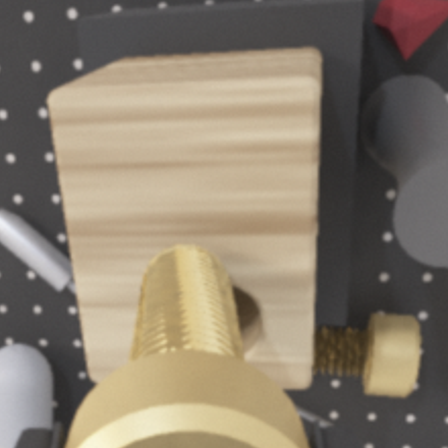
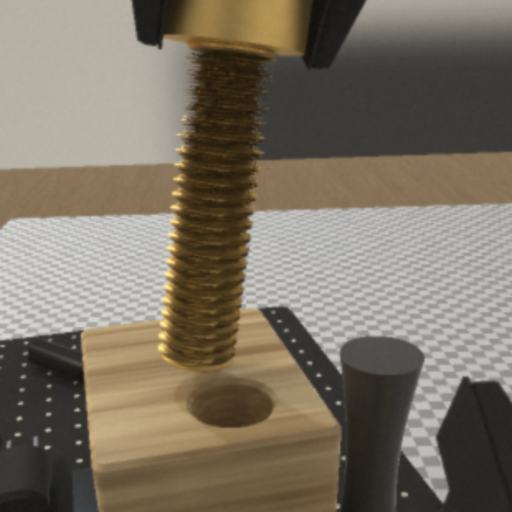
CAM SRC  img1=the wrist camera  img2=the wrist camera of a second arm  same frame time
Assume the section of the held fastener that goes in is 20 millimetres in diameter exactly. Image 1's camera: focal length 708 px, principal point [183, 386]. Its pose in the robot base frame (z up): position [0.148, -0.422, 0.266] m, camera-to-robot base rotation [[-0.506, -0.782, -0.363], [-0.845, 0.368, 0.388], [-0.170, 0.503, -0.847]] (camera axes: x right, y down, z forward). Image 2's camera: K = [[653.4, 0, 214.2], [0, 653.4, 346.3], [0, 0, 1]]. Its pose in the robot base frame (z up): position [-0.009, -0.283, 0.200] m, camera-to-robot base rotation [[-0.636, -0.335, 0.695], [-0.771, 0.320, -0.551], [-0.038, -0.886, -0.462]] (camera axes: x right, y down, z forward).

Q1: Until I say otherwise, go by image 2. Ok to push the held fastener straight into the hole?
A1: Not yet. Tilt the held fastener's tail end 9.0 degrees left and 6.0 degrees to the near side, pivoting on its tip. Move the held fastener 8.5 mm right and 10.9 mm to the near side. Then slide it straight in.
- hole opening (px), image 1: [219, 324]
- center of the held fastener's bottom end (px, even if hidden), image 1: [185, 286]
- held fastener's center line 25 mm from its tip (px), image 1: [186, 327]
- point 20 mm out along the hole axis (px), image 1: [207, 364]
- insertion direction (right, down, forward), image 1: [0.17, -0.50, 0.85]
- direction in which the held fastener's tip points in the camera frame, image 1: [0.00, -0.44, 0.90]
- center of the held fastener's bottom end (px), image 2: [196, 357]
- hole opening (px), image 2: [232, 401]
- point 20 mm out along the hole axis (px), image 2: [230, 327]
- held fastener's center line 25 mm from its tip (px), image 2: [207, 261]
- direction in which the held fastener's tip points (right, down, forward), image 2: [-0.12, 0.93, 0.36]
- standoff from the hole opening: 6.7 mm
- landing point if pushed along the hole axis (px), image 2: [197, 380]
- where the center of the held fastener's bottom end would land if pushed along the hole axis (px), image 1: [190, 275]
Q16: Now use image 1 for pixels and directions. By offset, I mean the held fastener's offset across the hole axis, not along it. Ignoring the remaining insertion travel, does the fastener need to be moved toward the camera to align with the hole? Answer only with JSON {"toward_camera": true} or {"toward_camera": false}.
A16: {"toward_camera": false}
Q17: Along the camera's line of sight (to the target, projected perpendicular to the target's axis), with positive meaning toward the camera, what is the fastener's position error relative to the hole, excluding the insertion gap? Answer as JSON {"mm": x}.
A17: {"mm": 9.3}
